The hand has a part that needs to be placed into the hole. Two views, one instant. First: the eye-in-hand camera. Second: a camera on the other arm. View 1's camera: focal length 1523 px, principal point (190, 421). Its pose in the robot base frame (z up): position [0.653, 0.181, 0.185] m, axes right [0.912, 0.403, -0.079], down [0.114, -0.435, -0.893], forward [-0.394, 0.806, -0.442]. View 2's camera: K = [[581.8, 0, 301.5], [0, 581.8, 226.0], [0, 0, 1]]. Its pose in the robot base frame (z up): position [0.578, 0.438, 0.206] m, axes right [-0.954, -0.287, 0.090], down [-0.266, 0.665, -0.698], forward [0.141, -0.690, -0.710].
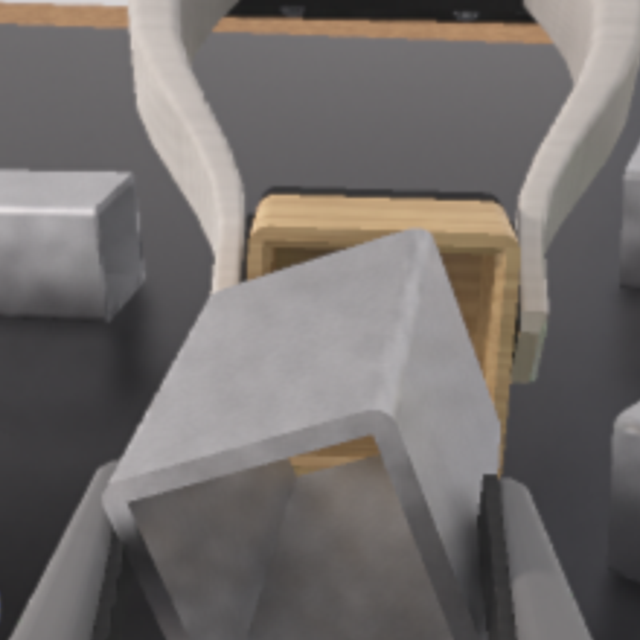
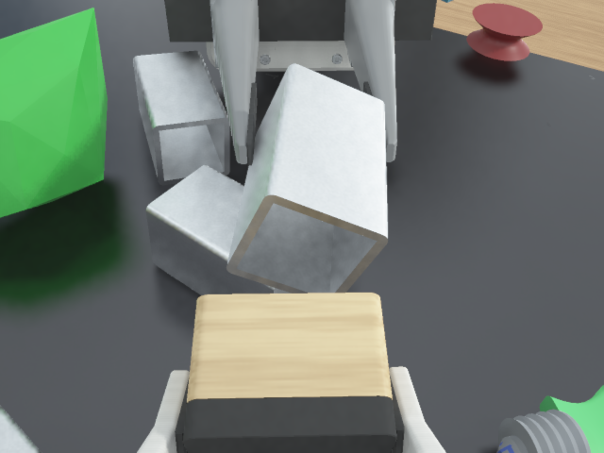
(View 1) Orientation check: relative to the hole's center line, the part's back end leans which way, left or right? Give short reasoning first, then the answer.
Tip at (353, 366)
50 mm back along its center line: (297, 568)
If it were straight, that would be at (354, 526)
The difference has a component of 58.7 px left
At about 10.35 px/mm, that's 58.7 / 10.35 = 5.7 mm
Its back end leans asin(5.7 / 50) = 7° that way, so its tip points right
Final answer: Left
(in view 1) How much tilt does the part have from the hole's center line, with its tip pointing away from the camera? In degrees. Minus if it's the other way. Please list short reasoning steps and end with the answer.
If it were straight, the part would be seen about 18° from end-on
It's seen about 24° from end-on
Its back end leans 24 - 18 = 6° farther from the camera, so its tip points closer to the camera
Final answer: -6
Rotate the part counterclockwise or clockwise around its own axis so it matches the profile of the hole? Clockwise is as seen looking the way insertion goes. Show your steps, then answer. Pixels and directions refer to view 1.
Across its tip, its midline runs from (245, 398) to (467, 333)
Matched to the hole, that would run from (237, 357) to (473, 376)
So it's rolled about 22° counterclockwise
Final answer: Clockwise
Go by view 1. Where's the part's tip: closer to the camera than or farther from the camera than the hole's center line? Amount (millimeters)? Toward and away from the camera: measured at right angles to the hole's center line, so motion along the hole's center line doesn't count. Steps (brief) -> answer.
View 1: tip at (353, 366), hole at (377, 359)
View 2: tip at (303, 255), hole at (289, 336)
Let g be the gap along the axis, d the offset away from view 1's camera, and s the offset to the right in view 1
s ≈ -3.2 mm
In view 1 it looks 0.7 mm out along the axis: 0.3 g + 0.95 d + 0.02 s = 0.7
In view 2 it looks 18.7 mm out along the axis: 0.89 g - 0.45 d + 0.04 s = 18.7
Solving: g = 18.6 mm, d = -5.1 mm
Final answer: 5.1 mm closer
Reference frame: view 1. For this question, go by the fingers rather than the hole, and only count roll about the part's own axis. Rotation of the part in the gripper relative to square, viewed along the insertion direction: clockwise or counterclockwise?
Counterclockwise
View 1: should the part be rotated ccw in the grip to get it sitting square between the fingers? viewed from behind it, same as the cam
no
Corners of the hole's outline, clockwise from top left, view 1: (271, 248), (497, 256), (479, 466), (264, 456)
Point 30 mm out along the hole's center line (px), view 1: (381, 435)
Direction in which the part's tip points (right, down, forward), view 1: [0.20, -0.43, 0.88]
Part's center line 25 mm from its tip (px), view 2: (311, 183)
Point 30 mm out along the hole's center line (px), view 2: (288, 229)
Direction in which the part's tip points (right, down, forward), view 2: [-0.08, 0.72, -0.69]
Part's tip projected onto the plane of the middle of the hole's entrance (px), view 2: (305, 326)
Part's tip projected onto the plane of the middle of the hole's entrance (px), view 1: (353, 325)
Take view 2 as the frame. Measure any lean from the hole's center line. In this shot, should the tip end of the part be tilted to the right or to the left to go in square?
It should be tilted to the right.
